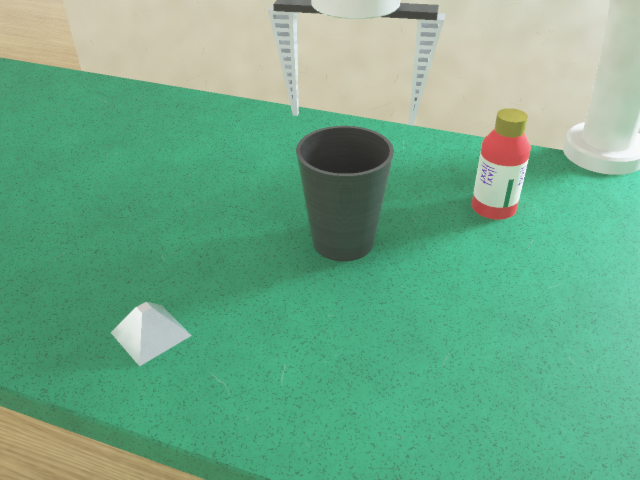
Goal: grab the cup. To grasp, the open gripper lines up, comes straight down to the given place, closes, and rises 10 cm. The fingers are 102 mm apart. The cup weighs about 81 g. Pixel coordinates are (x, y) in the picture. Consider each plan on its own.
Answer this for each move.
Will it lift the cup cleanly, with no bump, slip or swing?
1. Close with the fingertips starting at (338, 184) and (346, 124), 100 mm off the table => Yes.
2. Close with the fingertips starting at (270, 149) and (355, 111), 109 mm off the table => No.
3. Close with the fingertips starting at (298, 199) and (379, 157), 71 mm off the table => Yes.
